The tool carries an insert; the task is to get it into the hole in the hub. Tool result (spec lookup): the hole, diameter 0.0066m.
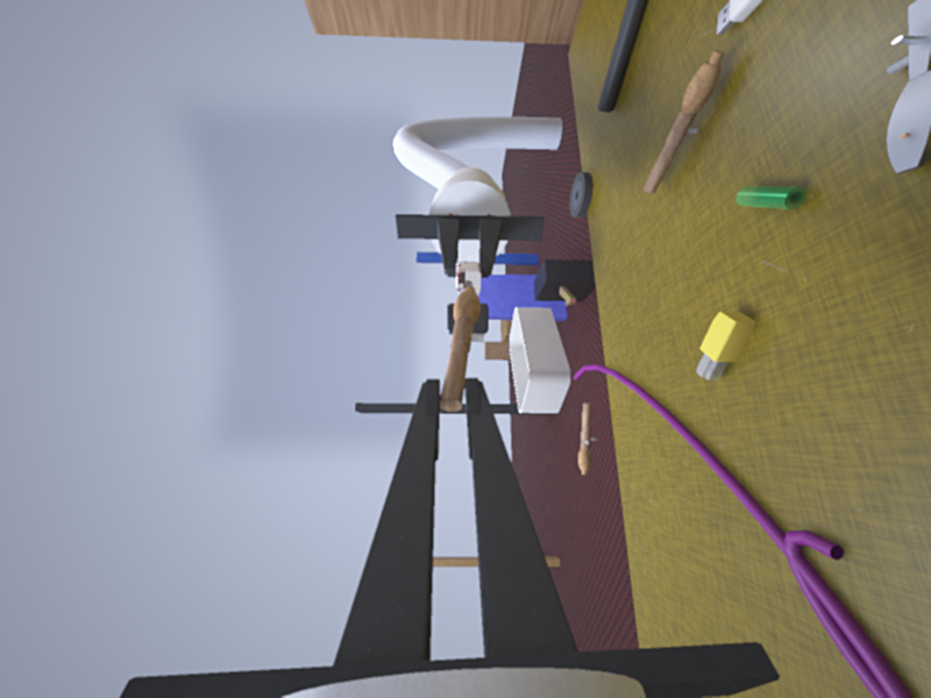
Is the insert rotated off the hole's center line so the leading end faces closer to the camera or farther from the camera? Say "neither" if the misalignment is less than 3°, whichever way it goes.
Closer
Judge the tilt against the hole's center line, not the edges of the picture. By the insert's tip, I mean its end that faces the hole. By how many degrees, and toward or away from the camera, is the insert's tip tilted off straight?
7.6 degrees, toward the camera.
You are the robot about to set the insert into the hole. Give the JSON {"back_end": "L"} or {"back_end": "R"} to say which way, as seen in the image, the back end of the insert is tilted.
{"back_end": "L"}
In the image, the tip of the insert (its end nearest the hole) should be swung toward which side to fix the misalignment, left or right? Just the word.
left
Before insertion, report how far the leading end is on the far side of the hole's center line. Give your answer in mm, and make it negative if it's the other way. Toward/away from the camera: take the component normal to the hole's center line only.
-3.3
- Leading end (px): (470, 289)
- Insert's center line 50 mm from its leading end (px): (460, 348)
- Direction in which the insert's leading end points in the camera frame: [0.11, -0.71, 0.69]
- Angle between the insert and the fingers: 12.4°
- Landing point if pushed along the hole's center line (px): (469, 279)
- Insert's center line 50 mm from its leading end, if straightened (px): (476, 337)
